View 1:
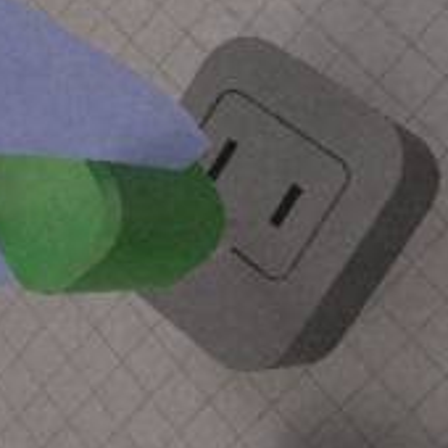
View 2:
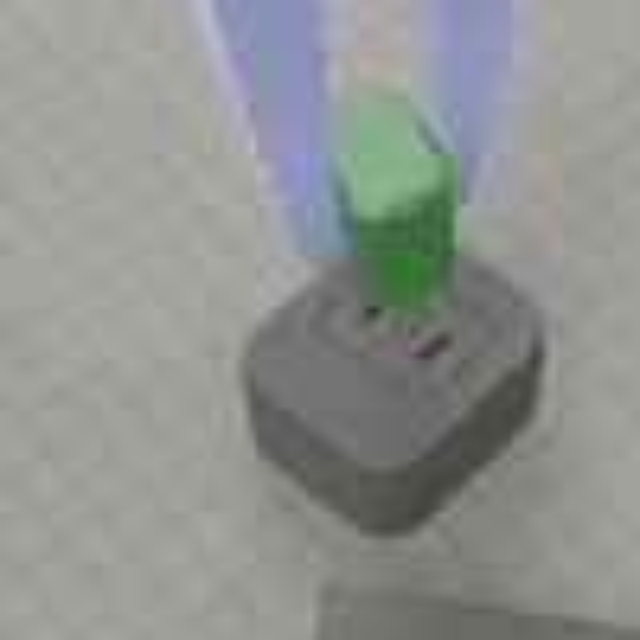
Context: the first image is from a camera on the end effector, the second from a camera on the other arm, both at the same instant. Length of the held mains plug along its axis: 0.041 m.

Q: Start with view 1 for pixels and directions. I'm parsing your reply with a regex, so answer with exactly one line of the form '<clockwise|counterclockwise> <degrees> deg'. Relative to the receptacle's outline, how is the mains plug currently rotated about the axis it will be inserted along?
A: clockwise 21 deg
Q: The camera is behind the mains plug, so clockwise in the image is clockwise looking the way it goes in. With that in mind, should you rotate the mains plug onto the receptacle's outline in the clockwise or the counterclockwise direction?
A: Rotate it in the counterclockwise direction.
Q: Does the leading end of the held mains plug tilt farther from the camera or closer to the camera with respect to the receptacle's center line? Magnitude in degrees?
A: Closer, 1°
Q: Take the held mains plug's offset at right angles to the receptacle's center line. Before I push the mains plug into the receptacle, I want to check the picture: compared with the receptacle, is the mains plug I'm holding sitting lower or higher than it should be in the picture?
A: lower
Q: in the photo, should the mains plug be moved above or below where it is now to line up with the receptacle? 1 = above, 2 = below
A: 1
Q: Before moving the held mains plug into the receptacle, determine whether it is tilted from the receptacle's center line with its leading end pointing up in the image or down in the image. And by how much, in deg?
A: Up, 3°
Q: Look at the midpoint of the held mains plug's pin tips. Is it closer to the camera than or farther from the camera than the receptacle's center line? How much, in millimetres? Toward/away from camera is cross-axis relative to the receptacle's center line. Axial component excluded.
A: Farther, 0.6 mm
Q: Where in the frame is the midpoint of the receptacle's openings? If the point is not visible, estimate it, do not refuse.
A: [253, 182]
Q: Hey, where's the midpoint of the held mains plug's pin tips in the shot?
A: [214, 200]
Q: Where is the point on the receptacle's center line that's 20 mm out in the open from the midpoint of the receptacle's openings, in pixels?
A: [189, 164]
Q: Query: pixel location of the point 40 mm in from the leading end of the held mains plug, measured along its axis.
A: [34, 181]
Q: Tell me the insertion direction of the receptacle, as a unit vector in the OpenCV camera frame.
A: [0.46, 0.05, 0.88]
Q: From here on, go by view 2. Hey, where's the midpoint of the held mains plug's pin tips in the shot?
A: [392, 309]
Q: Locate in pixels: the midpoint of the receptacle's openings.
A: [405, 327]
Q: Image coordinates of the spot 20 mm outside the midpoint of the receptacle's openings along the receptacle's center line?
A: [404, 251]
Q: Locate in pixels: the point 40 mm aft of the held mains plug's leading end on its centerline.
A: [377, 151]
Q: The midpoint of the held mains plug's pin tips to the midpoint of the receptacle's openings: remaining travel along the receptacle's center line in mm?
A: 9.5 mm
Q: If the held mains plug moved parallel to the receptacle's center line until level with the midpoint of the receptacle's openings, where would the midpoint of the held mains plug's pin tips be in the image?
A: [392, 344]
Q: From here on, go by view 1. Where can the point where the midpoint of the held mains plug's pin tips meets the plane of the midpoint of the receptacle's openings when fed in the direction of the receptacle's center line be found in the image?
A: [243, 207]
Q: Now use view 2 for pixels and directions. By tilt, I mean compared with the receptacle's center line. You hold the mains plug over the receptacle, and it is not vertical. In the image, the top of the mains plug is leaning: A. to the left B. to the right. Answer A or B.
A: A
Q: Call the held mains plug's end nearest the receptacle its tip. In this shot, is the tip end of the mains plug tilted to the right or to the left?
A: It's tilted to the right.
